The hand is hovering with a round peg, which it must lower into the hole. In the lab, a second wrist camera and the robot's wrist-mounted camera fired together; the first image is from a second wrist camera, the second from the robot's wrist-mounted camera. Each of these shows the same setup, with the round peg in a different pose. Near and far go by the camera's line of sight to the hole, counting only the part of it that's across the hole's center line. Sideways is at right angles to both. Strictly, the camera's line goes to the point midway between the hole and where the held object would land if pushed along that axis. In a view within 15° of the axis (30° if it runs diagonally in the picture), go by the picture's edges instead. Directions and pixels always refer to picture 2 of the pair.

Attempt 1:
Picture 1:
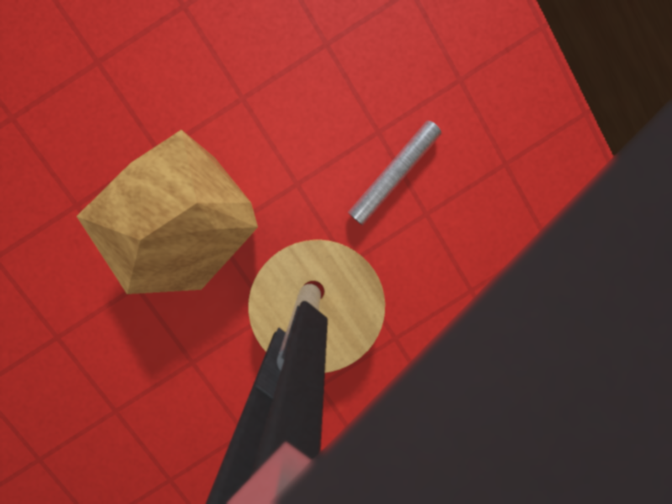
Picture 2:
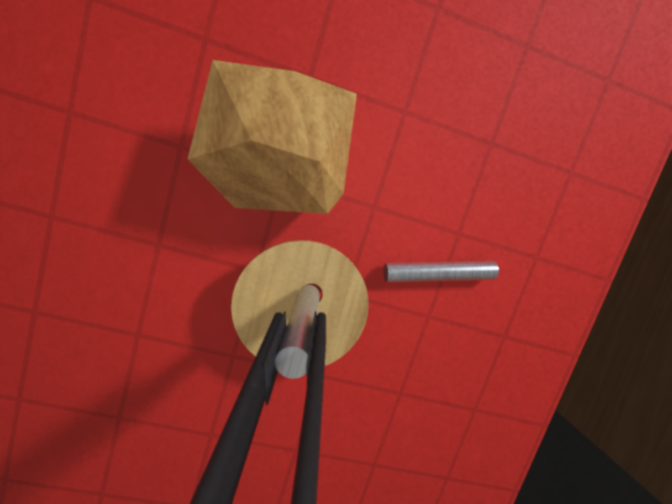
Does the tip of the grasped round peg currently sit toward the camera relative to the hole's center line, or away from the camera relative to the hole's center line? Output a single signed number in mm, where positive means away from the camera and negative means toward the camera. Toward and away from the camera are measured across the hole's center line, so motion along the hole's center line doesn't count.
-1

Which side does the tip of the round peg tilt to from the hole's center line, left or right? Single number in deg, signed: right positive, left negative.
6

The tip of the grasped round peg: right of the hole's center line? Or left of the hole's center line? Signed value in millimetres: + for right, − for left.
-1

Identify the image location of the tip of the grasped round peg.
(308, 295)

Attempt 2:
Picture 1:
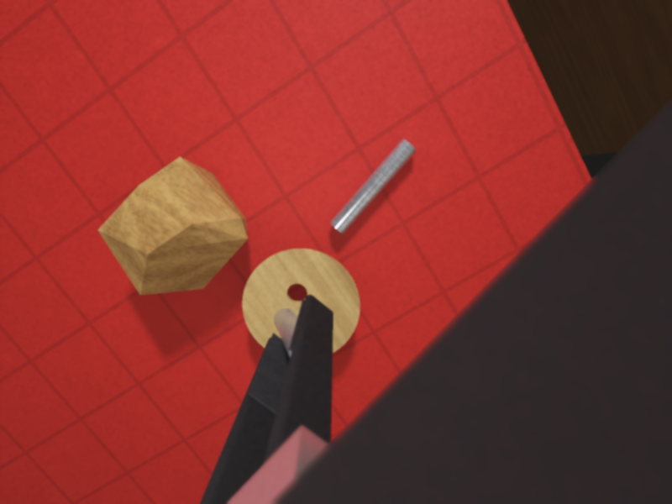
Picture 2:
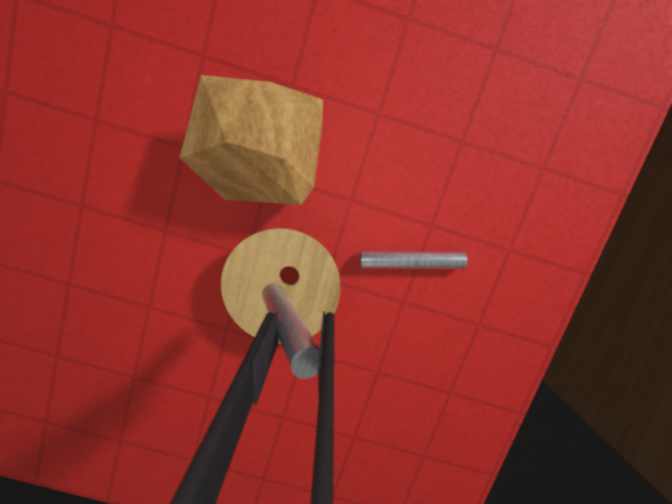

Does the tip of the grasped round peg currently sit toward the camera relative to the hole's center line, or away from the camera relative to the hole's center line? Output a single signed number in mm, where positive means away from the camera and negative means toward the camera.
2

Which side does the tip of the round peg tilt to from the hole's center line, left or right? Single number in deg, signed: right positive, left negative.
-19

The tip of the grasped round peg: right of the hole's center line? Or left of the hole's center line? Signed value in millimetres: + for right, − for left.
-3

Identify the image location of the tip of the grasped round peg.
(273, 293)

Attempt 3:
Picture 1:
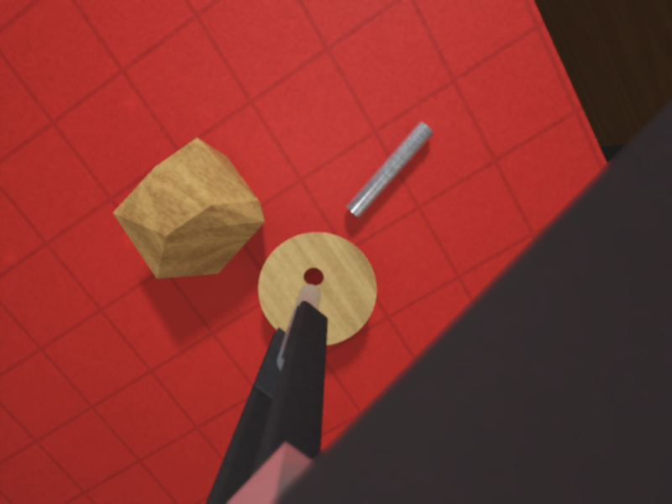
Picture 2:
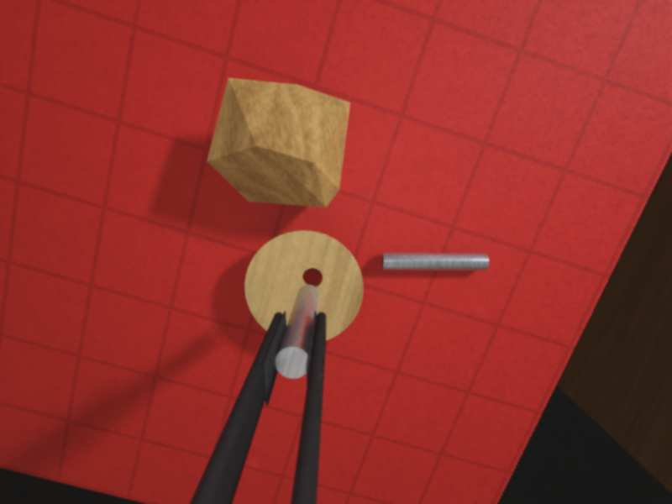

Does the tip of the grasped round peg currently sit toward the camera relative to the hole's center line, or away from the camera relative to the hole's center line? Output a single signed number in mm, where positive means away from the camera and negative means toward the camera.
0

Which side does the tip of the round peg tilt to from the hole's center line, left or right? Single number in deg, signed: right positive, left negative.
0

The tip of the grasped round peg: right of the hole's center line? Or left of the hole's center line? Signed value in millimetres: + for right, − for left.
0

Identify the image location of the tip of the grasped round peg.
(308, 295)

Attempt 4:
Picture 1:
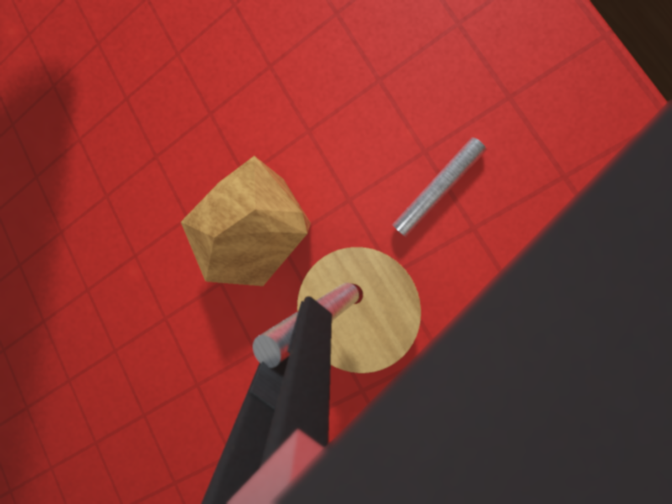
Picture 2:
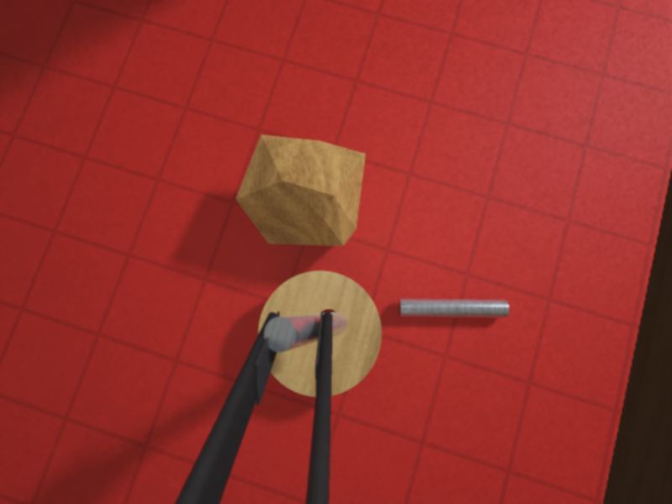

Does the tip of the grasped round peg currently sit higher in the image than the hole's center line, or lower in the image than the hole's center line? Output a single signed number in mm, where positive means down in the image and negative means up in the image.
0

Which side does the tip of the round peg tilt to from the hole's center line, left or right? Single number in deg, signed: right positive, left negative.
16

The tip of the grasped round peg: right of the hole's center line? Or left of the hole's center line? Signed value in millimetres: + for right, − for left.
4

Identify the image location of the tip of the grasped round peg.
(336, 323)

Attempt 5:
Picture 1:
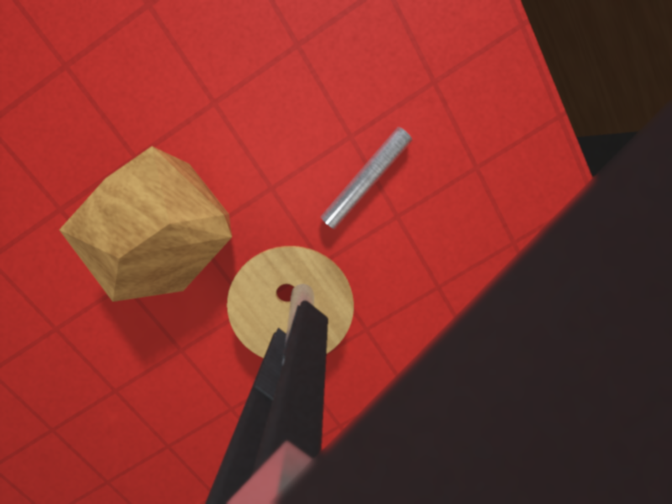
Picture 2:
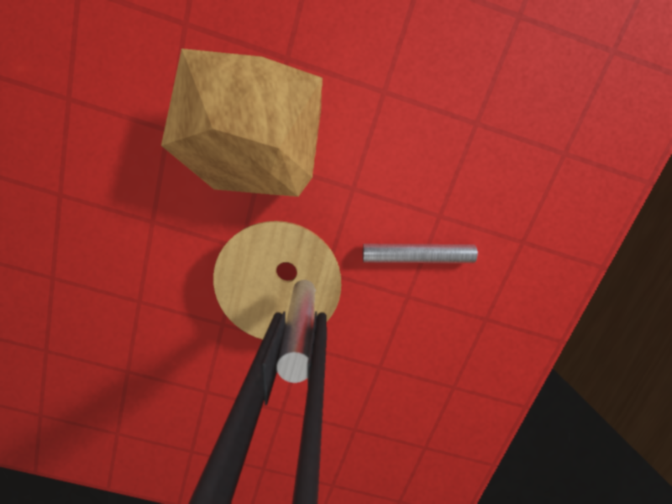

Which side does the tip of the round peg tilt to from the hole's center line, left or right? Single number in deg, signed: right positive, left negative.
-2

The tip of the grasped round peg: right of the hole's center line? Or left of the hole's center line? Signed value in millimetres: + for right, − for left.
10

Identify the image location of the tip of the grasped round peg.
(304, 290)

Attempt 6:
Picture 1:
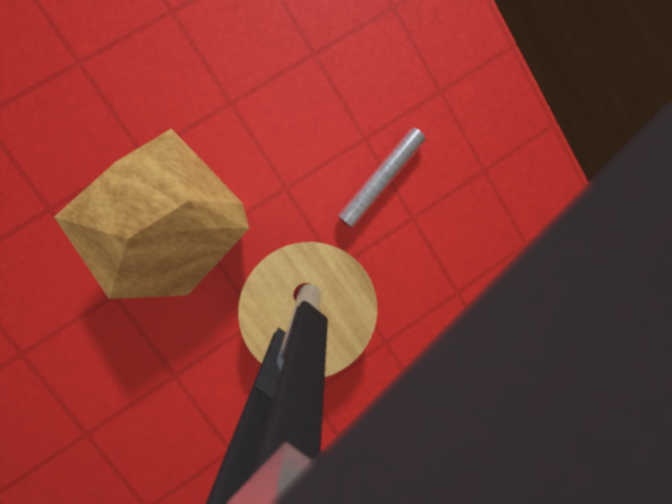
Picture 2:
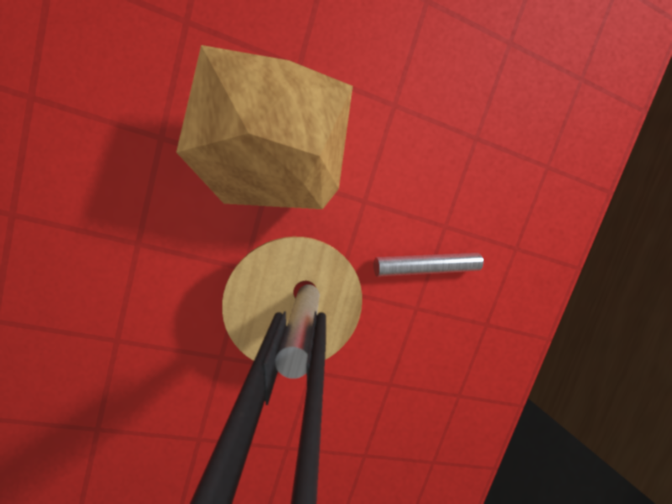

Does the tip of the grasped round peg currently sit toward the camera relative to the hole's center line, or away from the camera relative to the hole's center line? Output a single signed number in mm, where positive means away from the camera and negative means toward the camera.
2

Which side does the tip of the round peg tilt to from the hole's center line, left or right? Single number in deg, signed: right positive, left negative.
11

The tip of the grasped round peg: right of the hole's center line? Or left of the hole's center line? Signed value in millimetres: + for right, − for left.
1

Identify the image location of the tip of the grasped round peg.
(308, 295)
